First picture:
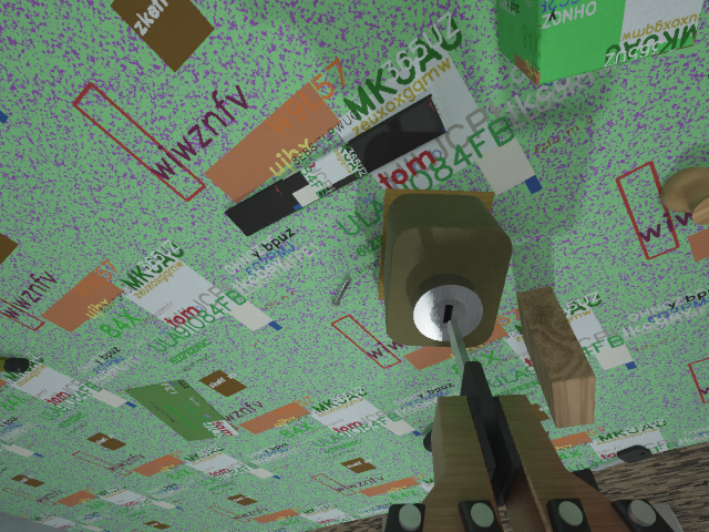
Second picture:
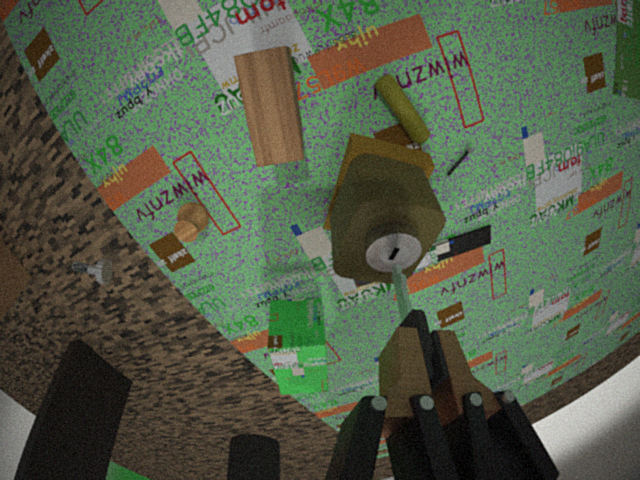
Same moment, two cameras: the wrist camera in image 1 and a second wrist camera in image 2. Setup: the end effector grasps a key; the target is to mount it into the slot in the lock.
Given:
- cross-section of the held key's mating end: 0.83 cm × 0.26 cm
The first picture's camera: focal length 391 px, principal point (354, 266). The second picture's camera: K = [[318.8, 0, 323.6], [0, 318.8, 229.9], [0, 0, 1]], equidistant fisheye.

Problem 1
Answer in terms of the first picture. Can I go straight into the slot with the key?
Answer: Not yet. Turn the key 2.4° clockwise, as seen from its back end. Then push it straight in.
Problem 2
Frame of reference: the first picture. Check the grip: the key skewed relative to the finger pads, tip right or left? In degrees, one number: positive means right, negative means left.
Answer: 2.5
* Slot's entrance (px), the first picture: (448, 314)
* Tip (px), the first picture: (450, 324)
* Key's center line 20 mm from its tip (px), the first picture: (461, 359)
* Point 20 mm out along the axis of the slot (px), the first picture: (457, 346)
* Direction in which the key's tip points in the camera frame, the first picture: [0.04, -0.48, 0.88]
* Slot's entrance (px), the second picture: (393, 254)
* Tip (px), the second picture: (396, 264)
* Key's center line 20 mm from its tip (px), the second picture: (404, 299)
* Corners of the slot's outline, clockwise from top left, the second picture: (394, 247), (400, 248), (393, 260), (387, 259)
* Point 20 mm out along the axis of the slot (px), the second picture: (401, 287)
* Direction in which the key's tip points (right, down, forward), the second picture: [-0.03, -0.69, 0.72]
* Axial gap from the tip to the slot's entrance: 7 mm
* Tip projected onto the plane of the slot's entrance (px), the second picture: (394, 254)
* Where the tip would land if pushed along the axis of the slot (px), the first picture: (447, 313)
